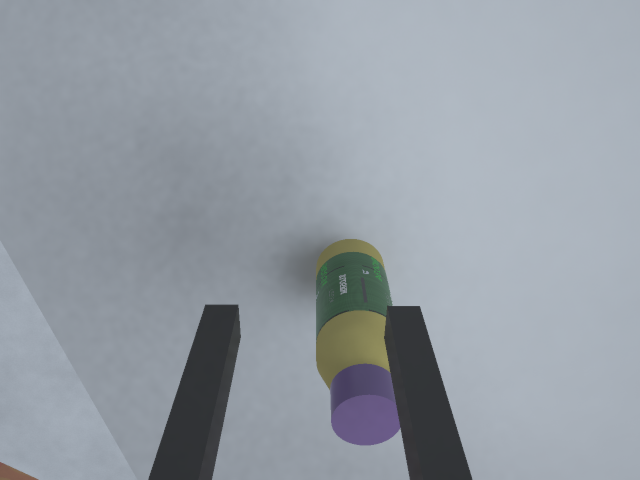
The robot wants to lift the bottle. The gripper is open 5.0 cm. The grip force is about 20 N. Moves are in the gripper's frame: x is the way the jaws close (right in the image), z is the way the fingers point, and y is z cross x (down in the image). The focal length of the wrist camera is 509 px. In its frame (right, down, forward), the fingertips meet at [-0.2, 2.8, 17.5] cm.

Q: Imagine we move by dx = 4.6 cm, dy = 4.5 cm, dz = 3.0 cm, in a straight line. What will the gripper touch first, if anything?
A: The bottle
